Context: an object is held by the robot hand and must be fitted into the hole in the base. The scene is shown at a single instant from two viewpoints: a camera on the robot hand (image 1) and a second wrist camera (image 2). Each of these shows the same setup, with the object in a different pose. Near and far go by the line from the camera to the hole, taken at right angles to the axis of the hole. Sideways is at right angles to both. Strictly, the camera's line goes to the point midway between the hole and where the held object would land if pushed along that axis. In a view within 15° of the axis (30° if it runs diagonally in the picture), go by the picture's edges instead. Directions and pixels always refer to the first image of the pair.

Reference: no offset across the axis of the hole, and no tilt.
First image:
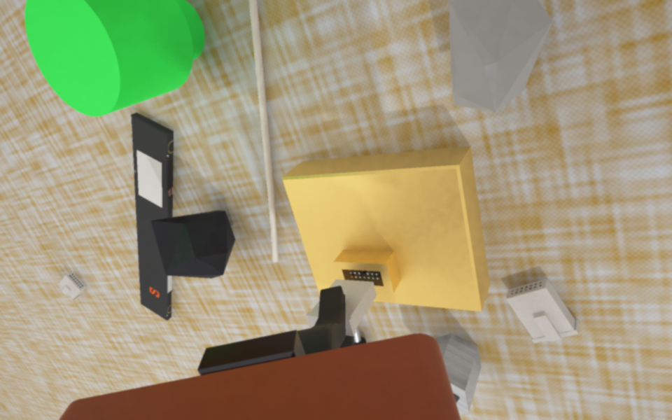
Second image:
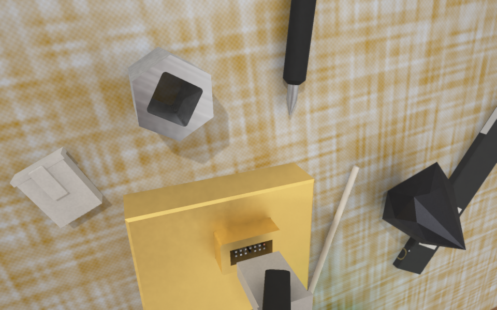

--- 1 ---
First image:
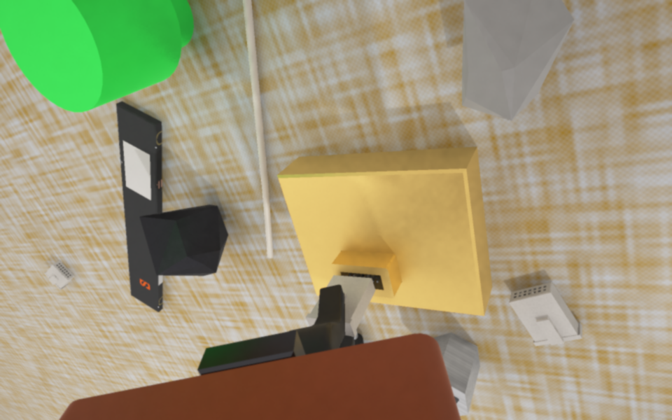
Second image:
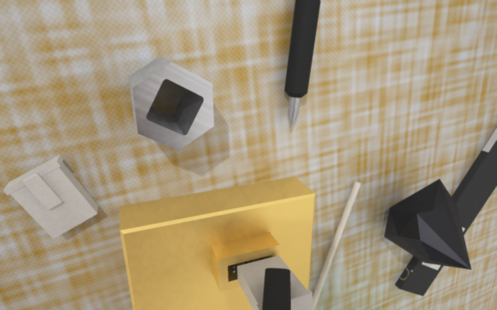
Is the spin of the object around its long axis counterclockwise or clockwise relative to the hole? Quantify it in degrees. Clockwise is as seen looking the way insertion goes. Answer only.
0.5° counterclockwise

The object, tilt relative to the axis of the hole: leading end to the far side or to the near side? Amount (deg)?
3.2° to the near side

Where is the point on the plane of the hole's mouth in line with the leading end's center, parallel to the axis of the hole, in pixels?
(355, 280)

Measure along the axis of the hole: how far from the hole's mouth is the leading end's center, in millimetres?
1 mm

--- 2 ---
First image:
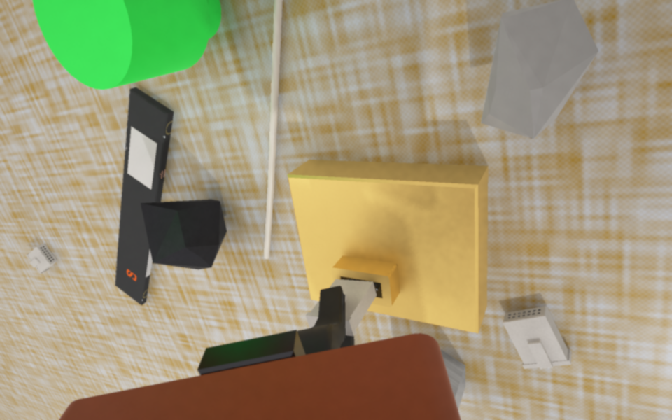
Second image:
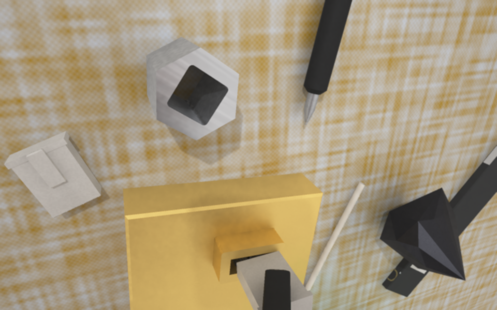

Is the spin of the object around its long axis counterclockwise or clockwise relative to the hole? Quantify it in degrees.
6.5° counterclockwise

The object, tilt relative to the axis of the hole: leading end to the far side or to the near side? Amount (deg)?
2.0° to the near side

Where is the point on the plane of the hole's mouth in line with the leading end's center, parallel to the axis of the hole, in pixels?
(356, 286)

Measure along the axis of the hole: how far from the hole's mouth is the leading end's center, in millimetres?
0 mm
